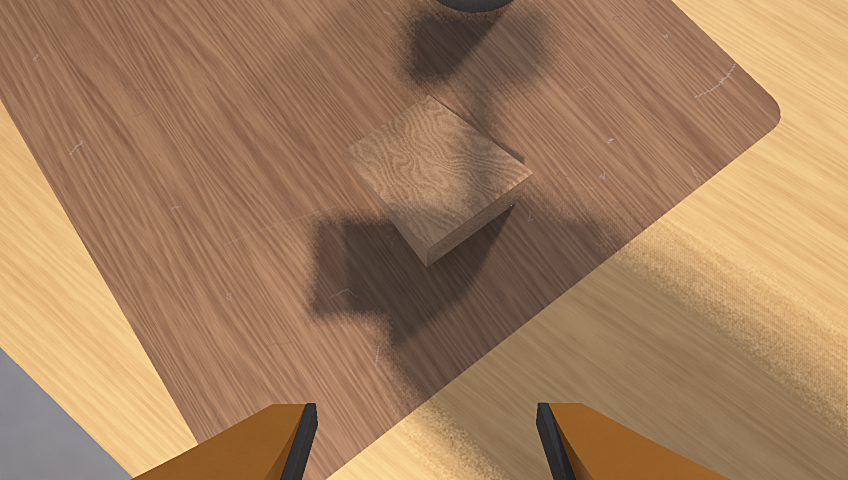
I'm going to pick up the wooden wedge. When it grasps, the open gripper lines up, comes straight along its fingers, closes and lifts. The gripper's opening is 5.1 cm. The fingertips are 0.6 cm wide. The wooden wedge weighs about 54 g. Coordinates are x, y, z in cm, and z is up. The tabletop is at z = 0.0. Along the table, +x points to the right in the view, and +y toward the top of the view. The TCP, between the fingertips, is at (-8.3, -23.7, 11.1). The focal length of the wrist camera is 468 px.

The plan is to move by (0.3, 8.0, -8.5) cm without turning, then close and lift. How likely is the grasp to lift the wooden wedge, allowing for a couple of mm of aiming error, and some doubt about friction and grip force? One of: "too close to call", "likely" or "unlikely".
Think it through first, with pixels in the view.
Open fingertips: (376, 205) and (488, 205)
Their height above the table: 2.6 cm
Way in: a finger hits the wooden wedge at (492, 203).
Answer: unlikely
